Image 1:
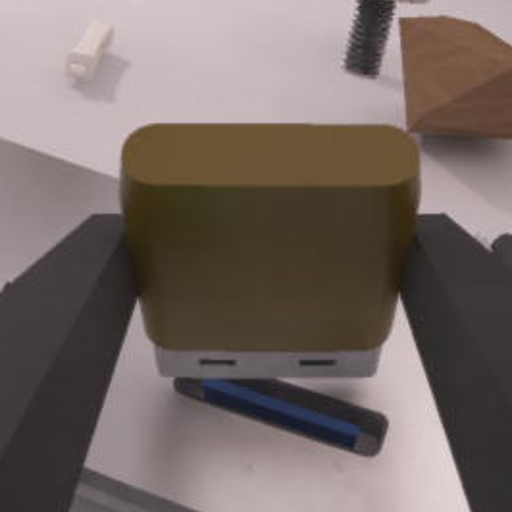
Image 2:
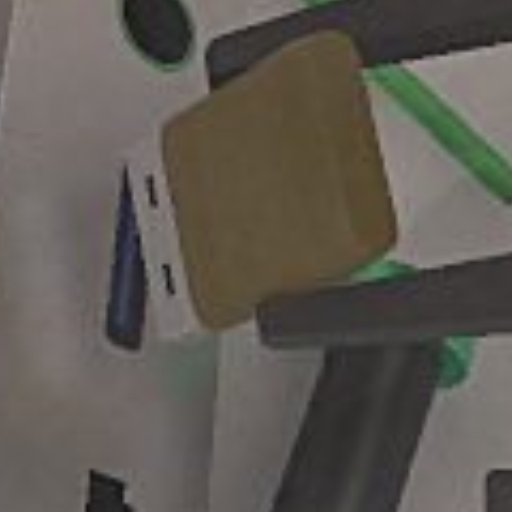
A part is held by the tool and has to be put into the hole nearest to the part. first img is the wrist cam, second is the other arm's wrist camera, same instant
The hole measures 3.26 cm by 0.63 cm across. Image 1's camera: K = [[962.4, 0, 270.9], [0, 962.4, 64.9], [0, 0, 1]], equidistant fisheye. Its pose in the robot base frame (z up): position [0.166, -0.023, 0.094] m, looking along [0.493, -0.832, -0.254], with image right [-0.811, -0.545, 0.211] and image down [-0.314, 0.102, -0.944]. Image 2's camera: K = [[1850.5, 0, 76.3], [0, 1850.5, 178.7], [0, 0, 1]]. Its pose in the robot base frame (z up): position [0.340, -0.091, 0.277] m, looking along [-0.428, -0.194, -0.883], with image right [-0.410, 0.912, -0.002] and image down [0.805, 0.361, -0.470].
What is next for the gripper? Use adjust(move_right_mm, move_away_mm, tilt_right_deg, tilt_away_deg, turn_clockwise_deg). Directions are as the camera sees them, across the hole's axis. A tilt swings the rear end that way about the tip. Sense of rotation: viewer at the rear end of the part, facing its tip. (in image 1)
adjust(1.8, -3.7, -1, -7, 20)
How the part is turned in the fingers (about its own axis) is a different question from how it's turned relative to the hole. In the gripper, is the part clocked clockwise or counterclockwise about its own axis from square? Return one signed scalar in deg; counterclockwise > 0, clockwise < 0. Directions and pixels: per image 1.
0
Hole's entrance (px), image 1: x=280, y=404
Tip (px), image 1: x=267, y=362
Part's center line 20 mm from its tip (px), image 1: x=268, y=292
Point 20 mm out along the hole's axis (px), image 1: x=280, y=360
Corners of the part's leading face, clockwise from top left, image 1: x=160, y=344, x=374, y=344, x=376, y=378, x=157, y=377
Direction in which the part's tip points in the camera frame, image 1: [-0.01, 0.70, 0.71]
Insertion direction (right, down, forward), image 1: [0.01, 0.61, 0.79]
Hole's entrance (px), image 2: x=132, y=251
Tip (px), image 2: x=155, y=245
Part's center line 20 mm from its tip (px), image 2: x=231, y=205
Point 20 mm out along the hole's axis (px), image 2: x=216, y=215
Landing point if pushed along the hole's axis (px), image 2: x=117, y=261
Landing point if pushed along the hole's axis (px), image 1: x=267, y=382
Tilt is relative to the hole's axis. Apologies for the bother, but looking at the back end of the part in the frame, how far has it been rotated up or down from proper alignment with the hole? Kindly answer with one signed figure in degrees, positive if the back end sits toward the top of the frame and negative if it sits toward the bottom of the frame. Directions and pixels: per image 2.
+3°
